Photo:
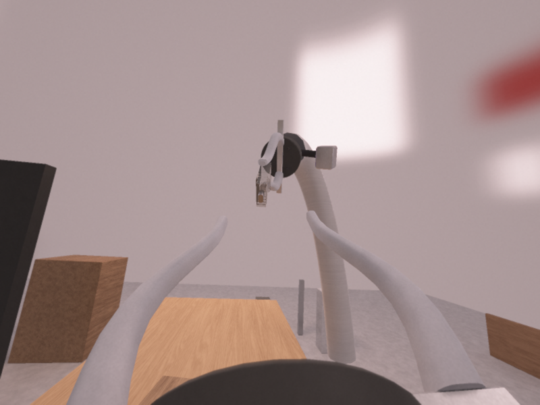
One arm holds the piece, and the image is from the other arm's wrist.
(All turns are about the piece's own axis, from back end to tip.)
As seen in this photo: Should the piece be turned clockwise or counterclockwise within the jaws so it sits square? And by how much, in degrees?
counterclockwise, 2°
